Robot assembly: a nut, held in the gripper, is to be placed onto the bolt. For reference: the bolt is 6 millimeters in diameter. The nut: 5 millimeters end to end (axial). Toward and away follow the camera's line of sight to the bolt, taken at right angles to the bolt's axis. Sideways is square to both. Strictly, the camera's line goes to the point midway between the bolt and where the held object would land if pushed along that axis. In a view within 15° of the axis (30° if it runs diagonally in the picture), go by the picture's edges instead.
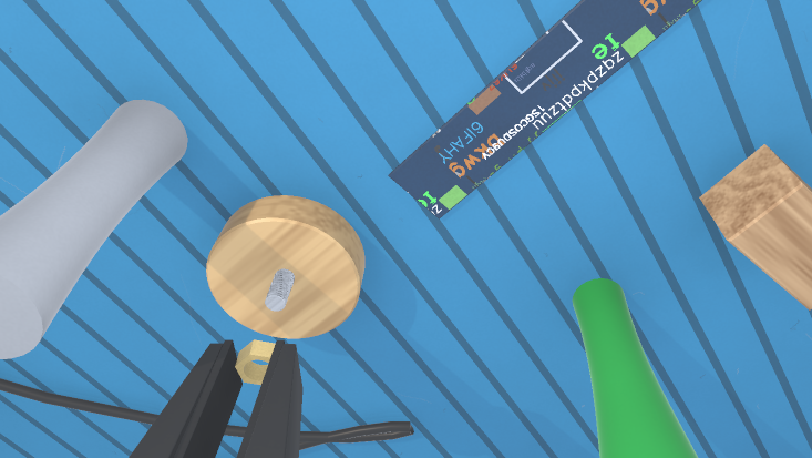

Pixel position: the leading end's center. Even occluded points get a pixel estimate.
[262, 354]
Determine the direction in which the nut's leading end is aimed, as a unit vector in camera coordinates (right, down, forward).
[-0.07, -0.51, 0.86]
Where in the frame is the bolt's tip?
[275, 303]
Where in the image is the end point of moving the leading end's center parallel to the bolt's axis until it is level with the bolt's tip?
[283, 295]
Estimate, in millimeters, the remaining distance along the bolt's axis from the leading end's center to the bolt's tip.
23 mm
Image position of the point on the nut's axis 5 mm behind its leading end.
[258, 370]
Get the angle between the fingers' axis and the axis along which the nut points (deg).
4
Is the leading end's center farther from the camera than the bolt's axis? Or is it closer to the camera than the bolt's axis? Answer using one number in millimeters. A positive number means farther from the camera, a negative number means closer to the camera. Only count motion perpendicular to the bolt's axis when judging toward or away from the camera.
-4
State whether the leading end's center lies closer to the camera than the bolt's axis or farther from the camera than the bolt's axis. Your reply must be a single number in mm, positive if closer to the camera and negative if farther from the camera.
4
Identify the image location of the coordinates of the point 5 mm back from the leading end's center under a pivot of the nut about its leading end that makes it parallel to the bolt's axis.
[256, 370]
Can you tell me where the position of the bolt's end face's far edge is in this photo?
[272, 311]
